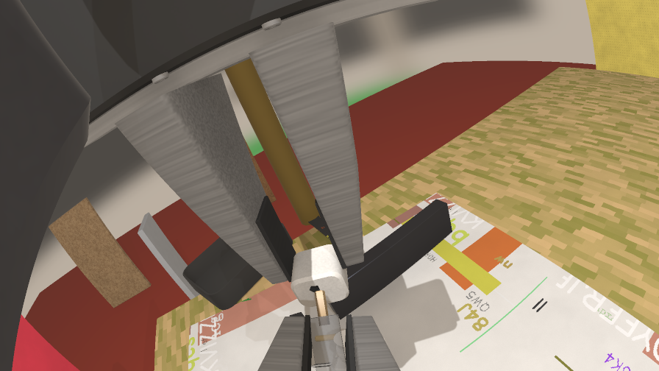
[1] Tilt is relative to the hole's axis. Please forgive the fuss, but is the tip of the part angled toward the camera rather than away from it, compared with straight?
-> Yes
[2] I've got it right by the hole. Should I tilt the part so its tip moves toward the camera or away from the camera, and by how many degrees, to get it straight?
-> Tip away from the camera, 36°
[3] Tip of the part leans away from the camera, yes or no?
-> No
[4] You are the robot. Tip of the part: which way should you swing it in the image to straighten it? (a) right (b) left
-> a
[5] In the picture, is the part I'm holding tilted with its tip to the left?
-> Yes
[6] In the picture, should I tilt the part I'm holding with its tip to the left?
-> No
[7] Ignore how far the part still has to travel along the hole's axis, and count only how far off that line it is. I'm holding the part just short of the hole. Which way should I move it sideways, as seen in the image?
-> Left.
